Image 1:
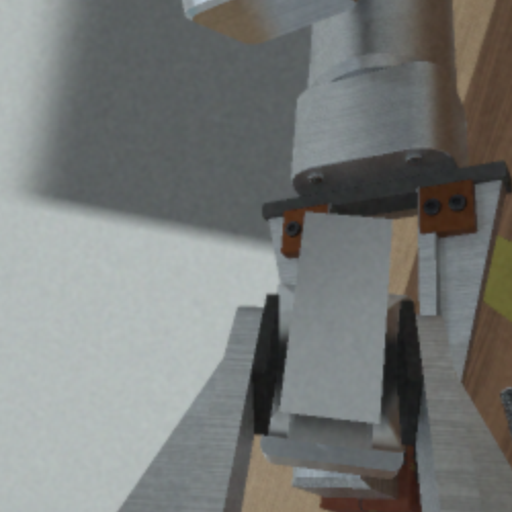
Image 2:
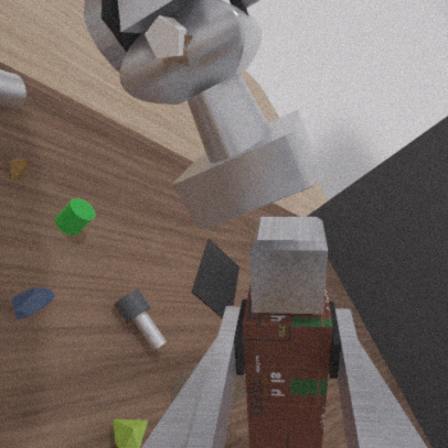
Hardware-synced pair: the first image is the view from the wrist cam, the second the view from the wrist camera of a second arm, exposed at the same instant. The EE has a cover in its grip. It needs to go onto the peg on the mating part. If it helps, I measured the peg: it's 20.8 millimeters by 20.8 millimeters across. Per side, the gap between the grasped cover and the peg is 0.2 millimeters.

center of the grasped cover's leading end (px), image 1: [335, 404]
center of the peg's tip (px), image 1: [328, 441]
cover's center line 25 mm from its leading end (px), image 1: [336, 375]
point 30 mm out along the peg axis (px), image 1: [273, 415]
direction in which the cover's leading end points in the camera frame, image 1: [0.07, 0.47, 0.88]
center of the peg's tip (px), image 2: [288, 227]
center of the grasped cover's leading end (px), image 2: [260, 188]
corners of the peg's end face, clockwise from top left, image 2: [261, 216], [316, 216], [320, 240], [257, 239]
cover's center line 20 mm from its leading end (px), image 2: [225, 113]
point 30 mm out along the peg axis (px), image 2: [290, 116]
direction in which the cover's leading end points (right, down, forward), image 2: [0.41, 0.81, 0.41]
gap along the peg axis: 13 mm
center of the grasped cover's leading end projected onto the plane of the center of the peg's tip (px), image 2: [261, 235]
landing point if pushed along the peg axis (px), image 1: [356, 417]

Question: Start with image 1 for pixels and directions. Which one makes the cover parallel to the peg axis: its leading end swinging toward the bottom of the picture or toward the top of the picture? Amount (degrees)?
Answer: 10 degrees up

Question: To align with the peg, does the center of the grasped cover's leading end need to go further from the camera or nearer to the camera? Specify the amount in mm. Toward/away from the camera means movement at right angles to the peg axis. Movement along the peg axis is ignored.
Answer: 4 mm further

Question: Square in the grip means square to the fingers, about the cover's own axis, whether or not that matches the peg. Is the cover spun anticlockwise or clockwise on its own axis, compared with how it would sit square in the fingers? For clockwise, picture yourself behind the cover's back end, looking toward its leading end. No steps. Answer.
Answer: clockwise

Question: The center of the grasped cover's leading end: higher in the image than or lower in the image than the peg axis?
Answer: higher

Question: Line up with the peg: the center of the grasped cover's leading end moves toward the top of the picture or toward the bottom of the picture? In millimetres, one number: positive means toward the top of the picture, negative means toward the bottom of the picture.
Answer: -8

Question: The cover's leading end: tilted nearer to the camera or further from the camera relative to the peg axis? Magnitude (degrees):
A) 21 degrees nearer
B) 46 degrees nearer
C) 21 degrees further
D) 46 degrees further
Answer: C

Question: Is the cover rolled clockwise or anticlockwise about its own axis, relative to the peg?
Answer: clockwise

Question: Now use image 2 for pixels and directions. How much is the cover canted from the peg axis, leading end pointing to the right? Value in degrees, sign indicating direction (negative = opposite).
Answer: 23

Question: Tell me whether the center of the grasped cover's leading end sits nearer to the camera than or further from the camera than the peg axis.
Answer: nearer

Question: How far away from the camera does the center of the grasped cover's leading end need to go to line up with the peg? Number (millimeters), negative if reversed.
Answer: 6
